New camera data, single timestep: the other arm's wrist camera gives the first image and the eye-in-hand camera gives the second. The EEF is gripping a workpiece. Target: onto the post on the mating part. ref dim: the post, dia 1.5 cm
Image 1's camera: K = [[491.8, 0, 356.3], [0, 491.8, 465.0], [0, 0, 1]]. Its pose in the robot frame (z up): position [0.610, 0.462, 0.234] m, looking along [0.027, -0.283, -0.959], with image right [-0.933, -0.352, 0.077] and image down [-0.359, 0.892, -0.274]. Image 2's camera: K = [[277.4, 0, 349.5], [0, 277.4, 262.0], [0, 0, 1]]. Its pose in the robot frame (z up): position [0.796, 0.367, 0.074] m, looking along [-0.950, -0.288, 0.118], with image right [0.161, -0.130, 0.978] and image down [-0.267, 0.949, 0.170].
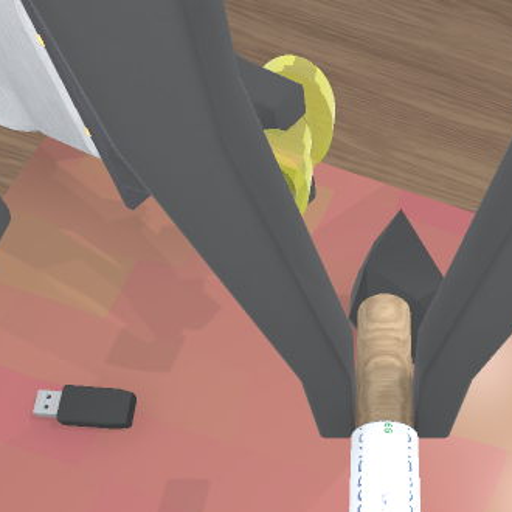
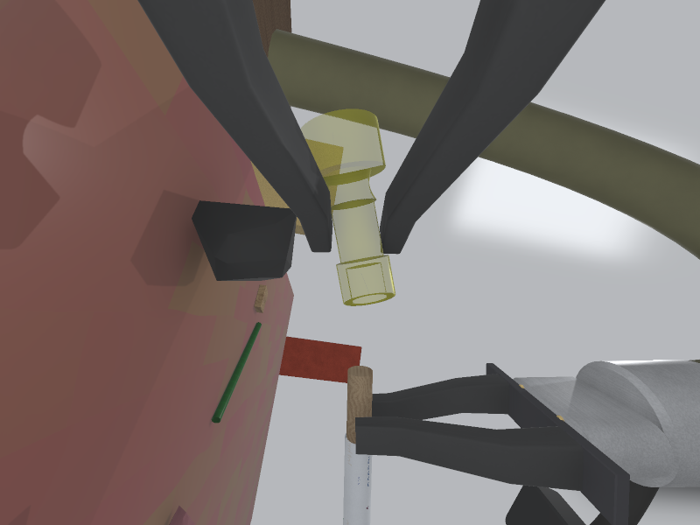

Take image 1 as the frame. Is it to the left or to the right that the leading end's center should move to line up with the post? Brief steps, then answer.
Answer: Leading end at (271, 192), post at (383, 313)
Gap along the axis ≈ 50.4 mm
Pushed straight on, it lands at (255, 309)
Its miss has a component of 128.1 px to the left
Scale that way ≈ 3.49 px/mm
Offset = 128.1 / 3.49 = 36.7 mm
Answer: Right
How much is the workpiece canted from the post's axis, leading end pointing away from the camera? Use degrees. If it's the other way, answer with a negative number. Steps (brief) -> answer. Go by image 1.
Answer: Leading end at (271, 192)
50 mm back along its center line: (287, 132)
If it were straight, that would be at (284, 102)
The difference has a component of 27.8 px further from the camera
At about 2.75 px/mm, that's 27.8 / 2.75 = 10.1 mm
Its back end leans asin(10.1 / 50) = 12° that way, so its leading end points nearer to the camera
Answer: -12
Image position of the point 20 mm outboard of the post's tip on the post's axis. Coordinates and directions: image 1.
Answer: (383, 262)
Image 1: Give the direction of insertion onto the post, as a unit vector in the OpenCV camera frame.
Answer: [-0.02, 0.91, -0.42]
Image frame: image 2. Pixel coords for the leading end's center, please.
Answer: (369, 298)
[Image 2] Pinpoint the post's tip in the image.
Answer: (360, 370)
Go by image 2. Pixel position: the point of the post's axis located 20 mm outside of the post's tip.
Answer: (361, 338)
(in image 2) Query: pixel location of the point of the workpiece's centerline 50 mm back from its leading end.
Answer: (349, 189)
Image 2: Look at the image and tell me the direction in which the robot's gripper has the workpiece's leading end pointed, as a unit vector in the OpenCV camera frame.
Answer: [0.18, 0.98, 0.06]
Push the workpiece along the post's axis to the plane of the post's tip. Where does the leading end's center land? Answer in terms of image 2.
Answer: (366, 405)
